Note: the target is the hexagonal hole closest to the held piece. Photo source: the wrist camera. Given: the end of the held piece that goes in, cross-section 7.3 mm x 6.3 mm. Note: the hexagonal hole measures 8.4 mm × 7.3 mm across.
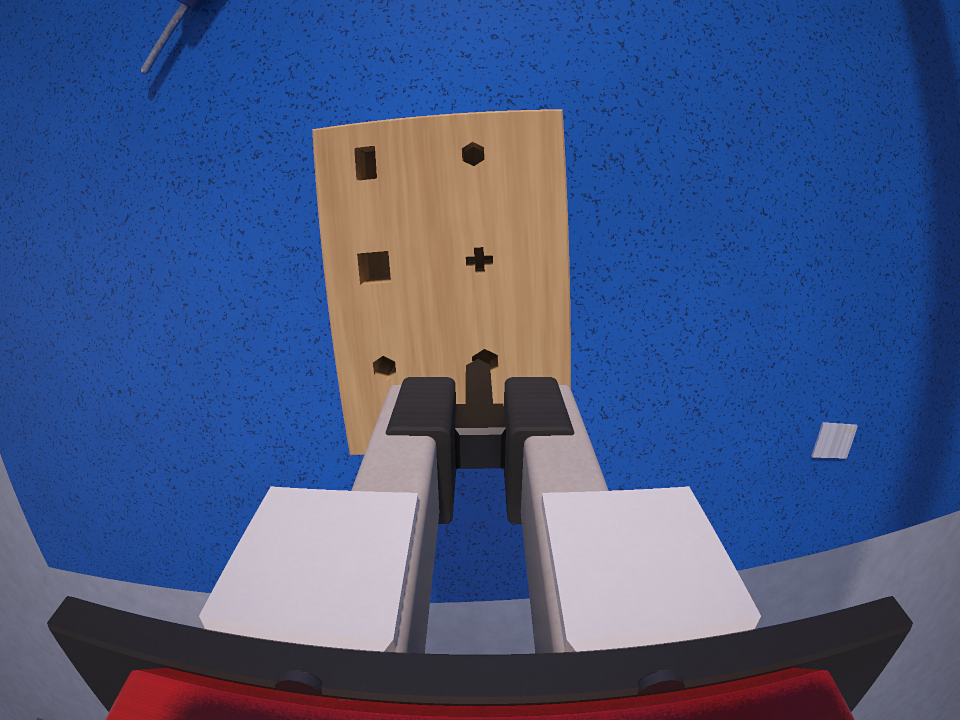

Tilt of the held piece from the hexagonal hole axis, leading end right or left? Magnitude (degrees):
left, 1.2°
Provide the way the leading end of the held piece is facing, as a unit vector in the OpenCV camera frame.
[-0.02, -0.43, 0.90]
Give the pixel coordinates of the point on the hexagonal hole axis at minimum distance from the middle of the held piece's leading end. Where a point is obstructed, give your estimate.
(485, 376)
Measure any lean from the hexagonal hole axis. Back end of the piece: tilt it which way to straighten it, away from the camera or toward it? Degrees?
Toward the camera, 8.2°
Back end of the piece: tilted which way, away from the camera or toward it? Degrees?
Away from the camera, 8.2°
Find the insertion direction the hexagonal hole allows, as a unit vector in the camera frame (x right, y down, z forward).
[0.00, -0.29, 0.96]
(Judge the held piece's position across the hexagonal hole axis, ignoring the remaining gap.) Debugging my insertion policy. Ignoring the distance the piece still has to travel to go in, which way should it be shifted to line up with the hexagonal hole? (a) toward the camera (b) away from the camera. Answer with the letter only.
b
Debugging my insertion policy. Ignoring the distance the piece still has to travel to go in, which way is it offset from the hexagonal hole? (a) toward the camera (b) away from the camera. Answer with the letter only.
a
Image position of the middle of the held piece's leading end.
(478, 371)
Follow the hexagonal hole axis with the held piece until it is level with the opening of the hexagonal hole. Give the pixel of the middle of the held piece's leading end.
(478, 358)
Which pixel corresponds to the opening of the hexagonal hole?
(485, 363)
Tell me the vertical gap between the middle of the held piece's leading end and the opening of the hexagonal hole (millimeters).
11.8 mm
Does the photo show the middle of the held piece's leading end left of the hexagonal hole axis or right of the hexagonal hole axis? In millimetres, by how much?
left, 2.0 mm
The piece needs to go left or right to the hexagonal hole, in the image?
Right
